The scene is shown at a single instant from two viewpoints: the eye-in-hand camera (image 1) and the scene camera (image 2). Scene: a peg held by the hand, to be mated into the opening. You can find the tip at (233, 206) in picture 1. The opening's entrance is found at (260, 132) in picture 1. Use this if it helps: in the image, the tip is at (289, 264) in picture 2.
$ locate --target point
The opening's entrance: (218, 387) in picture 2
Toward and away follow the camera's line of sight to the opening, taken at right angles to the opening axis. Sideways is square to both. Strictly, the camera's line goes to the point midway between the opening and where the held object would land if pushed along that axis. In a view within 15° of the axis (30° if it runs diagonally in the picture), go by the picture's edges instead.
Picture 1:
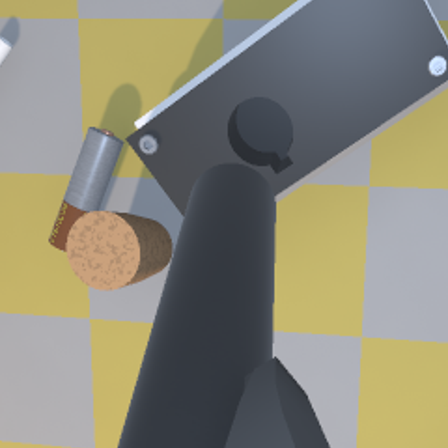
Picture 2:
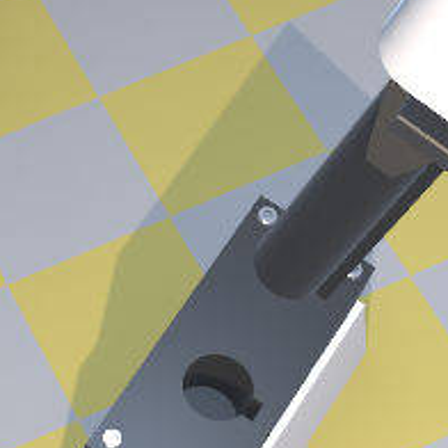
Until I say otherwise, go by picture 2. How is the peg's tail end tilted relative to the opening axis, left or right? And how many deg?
right, 6.8 degrees
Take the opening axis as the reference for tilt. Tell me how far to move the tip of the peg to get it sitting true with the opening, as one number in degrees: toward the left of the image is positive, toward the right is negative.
-6.8°
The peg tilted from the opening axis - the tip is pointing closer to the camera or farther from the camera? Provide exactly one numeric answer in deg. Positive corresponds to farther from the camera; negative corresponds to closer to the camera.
+1.1
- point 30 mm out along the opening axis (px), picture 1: (250, 149)
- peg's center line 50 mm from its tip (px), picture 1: (217, 306)
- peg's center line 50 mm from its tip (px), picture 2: (355, 187)
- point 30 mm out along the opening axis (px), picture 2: (238, 344)
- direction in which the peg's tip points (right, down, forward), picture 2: [-0.30, 0.39, 0.87]
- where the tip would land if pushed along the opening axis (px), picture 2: (226, 393)
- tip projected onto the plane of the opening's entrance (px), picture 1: (264, 140)
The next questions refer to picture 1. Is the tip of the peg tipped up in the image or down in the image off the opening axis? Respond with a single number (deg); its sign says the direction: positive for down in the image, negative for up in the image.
-5.9
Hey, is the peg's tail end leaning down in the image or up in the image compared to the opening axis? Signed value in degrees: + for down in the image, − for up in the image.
+5.9
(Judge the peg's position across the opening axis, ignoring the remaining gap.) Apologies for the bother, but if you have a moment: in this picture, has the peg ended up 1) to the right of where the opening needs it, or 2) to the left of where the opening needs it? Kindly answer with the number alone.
1
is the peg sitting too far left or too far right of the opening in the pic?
too far right
